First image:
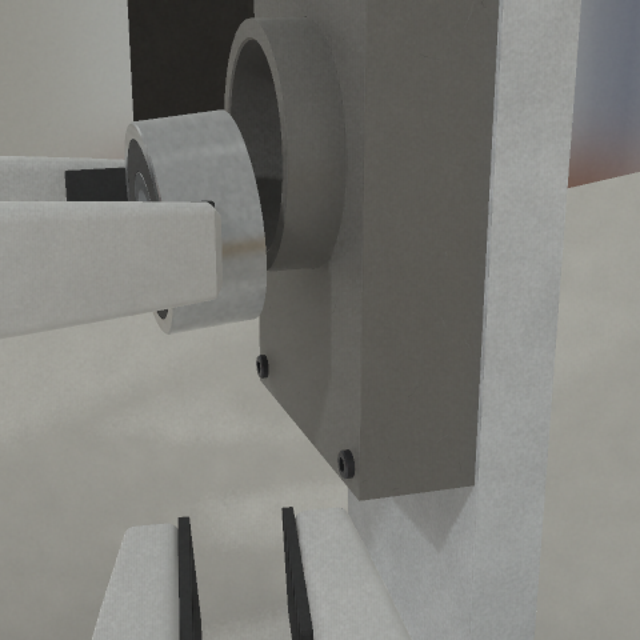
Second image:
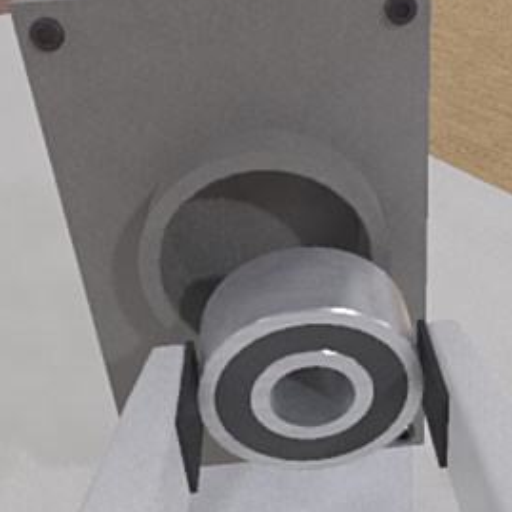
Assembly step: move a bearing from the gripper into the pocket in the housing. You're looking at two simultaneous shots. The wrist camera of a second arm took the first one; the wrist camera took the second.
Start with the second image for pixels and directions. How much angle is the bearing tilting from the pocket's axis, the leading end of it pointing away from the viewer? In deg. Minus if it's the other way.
-5.0

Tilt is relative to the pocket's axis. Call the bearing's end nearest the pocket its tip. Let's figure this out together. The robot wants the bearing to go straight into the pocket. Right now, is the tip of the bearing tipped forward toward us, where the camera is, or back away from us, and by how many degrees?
Forward toward us, 5.0 degrees.

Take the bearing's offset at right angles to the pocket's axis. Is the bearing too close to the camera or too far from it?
Too far

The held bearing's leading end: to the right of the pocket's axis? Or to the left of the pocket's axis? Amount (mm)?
right, 6.9 mm

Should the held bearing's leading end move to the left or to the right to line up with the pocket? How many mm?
left, 6.9 mm
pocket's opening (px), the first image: (253, 148)
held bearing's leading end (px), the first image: (235, 216)
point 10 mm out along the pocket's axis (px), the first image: (203, 150)
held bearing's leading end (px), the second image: (305, 331)
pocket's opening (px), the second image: (266, 268)
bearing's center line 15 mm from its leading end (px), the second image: (311, 386)
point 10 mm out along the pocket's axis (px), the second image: (267, 297)
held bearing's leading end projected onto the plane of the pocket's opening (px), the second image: (303, 315)
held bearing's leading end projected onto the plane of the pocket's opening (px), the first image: (262, 214)
